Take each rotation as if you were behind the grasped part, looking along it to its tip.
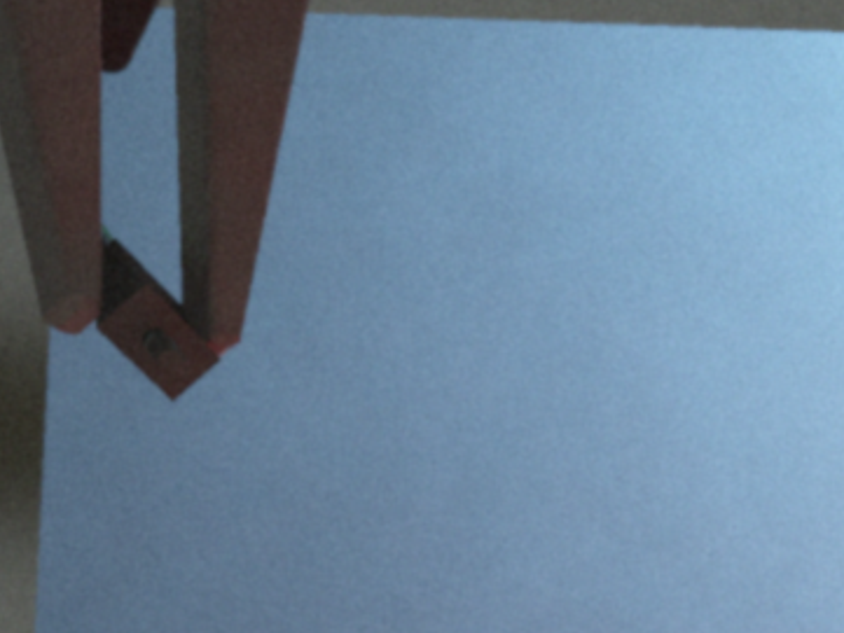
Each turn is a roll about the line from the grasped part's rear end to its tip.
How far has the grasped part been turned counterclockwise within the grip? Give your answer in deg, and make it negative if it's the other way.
28
